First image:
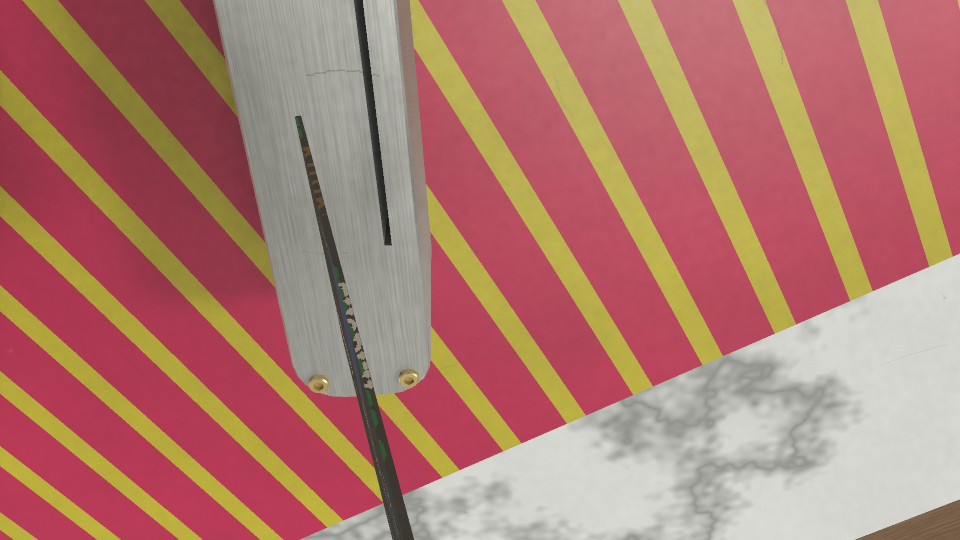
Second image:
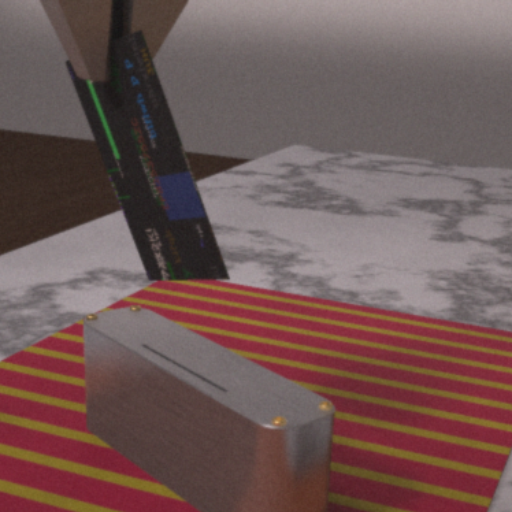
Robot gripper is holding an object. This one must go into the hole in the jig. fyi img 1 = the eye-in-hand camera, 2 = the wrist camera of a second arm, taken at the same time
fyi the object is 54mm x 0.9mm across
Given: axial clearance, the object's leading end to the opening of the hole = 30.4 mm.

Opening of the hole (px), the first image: (373, 124)
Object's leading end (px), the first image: (324, 244)
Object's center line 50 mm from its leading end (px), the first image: (394, 517)
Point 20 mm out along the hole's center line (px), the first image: (366, 172)
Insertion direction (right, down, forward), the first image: [-0.05, -0.56, 0.83]
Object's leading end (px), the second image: (187, 280)
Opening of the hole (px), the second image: (182, 366)
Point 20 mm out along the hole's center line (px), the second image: (182, 315)
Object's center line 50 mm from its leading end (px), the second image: (138, 148)
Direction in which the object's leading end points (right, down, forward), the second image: [0.30, 0.90, 0.31]
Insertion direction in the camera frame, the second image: [-0.06, 0.93, 0.35]
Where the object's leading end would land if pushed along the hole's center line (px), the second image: (186, 356)
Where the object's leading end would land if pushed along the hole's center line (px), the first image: (341, 161)
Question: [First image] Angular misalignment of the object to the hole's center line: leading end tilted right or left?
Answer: Left
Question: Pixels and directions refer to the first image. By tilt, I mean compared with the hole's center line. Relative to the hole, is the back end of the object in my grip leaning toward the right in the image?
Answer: Yes
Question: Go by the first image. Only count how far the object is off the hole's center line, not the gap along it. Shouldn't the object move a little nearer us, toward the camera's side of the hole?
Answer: Yes
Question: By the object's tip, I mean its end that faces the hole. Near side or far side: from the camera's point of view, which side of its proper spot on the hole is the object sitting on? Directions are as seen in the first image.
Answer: Far side
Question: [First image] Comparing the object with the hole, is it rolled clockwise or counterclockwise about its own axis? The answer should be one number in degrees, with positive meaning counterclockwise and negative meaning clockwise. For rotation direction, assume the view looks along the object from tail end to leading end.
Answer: 0
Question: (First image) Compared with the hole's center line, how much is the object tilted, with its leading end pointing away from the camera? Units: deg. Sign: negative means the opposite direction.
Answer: -11
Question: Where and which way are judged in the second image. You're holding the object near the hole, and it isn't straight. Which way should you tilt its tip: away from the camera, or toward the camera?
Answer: away
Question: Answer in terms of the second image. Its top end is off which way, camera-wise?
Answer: Away from the camera.
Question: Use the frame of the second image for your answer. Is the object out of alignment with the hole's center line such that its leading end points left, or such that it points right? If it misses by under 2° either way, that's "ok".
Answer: Right
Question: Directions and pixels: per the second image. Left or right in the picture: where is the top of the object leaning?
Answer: Left
